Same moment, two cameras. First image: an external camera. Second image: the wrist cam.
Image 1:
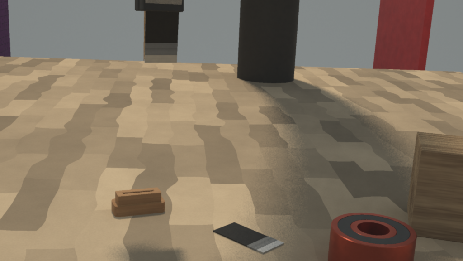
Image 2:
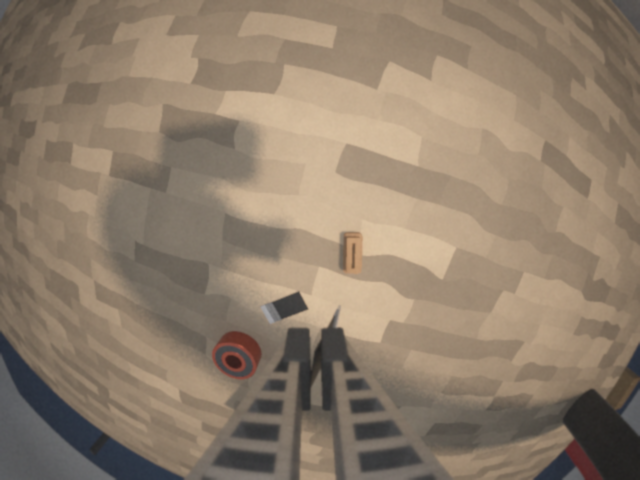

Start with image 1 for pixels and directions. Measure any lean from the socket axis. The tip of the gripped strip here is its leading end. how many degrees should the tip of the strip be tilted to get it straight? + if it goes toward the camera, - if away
+13°

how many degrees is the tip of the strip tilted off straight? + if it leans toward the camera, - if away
-13°

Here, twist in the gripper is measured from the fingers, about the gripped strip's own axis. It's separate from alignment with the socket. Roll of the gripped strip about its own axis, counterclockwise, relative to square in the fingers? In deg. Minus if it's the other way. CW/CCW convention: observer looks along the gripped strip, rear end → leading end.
-8

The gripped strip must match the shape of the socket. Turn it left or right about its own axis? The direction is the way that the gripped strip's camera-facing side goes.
Right

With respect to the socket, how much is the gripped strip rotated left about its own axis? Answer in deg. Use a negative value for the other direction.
8

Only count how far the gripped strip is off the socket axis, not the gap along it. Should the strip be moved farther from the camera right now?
Yes

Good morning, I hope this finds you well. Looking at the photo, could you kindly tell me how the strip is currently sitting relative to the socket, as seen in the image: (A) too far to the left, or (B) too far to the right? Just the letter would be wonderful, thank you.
B

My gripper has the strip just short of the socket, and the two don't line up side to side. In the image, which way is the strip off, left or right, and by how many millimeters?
Right, 10 mm
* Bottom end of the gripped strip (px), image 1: (160, 62)
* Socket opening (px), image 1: (138, 191)
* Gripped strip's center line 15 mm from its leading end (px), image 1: (161, 32)
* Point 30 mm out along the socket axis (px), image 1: (138, 137)
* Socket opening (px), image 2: (353, 256)
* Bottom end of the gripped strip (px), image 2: (336, 322)
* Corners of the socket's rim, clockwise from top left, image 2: (352, 243), (355, 243), (354, 268), (351, 268)
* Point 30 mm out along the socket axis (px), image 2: (357, 271)
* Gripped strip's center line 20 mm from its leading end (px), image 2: (323, 349)
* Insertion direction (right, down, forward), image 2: [0.06, -0.20, 0.98]
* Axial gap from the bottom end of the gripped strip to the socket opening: 70 mm
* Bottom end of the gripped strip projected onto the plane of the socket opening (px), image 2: (336, 268)
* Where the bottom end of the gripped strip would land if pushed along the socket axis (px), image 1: (158, 197)

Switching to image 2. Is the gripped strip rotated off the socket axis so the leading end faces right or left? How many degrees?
12 deg right

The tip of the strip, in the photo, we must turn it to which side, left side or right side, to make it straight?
left
